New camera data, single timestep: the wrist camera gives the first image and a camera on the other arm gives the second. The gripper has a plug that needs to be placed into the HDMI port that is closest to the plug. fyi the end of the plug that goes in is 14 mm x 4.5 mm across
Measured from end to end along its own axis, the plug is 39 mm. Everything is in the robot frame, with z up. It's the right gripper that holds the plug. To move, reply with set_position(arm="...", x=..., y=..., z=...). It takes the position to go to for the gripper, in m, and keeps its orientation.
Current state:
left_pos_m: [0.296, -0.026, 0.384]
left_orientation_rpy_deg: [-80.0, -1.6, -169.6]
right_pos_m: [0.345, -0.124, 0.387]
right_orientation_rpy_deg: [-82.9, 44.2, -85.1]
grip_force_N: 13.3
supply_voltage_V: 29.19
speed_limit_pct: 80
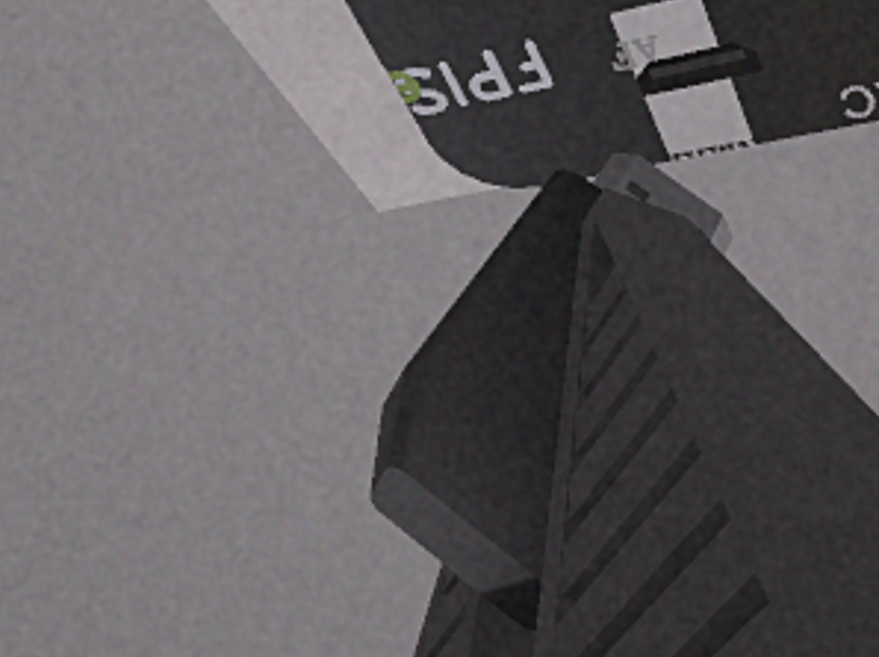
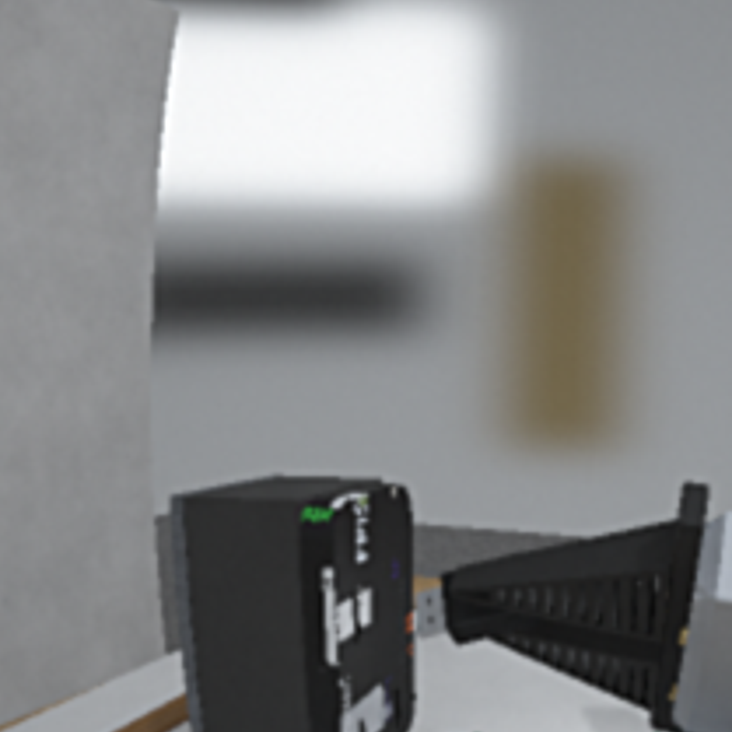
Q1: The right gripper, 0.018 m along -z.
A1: set_position(arm="right", x=0.345, y=-0.124, z=0.369)
